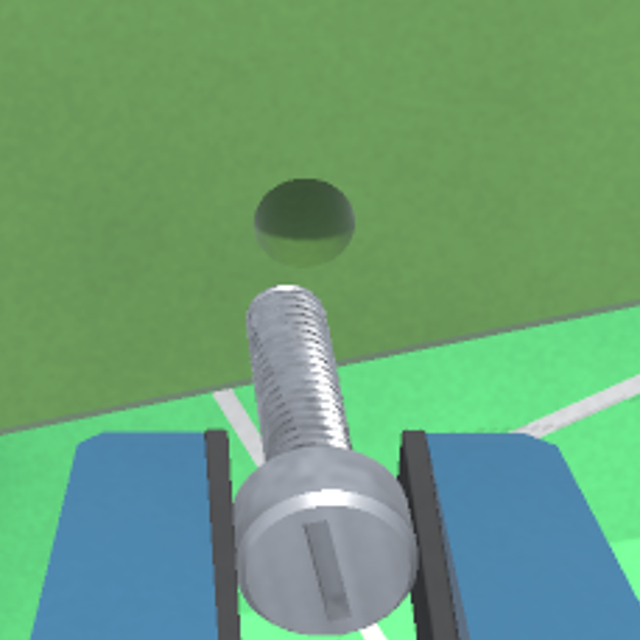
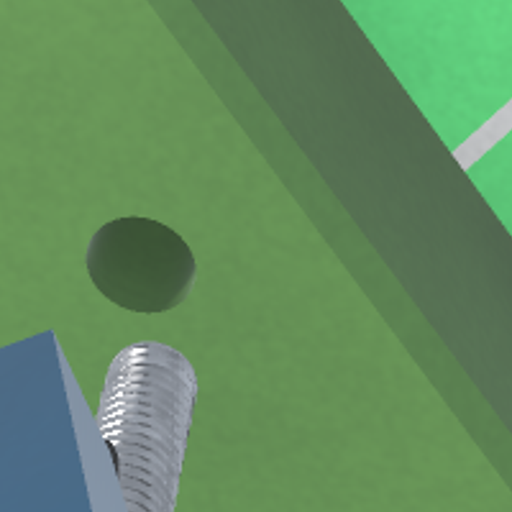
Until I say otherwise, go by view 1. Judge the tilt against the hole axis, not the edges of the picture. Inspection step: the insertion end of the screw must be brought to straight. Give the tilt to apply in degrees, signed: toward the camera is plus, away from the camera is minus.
-4°
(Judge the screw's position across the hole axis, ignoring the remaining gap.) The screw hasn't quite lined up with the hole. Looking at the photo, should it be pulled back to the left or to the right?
It should be pulled back to the right.
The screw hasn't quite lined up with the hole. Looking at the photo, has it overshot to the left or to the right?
It has overshot to the left.
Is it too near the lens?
No
